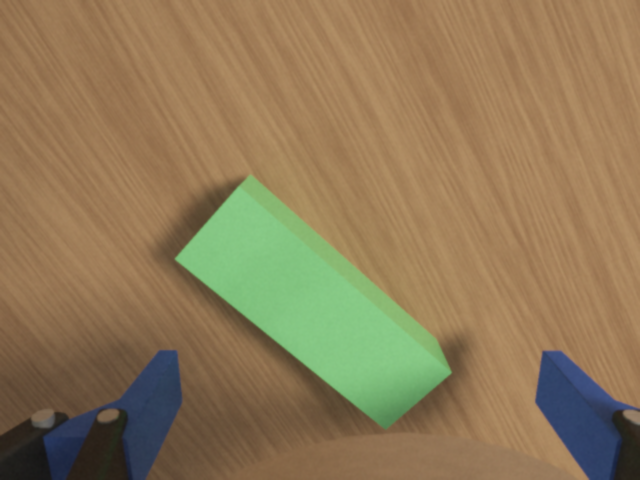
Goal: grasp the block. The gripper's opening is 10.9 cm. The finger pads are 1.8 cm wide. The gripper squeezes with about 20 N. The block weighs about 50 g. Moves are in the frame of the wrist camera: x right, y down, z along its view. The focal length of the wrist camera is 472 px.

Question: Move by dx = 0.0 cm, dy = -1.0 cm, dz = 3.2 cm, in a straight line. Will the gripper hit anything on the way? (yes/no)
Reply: yes
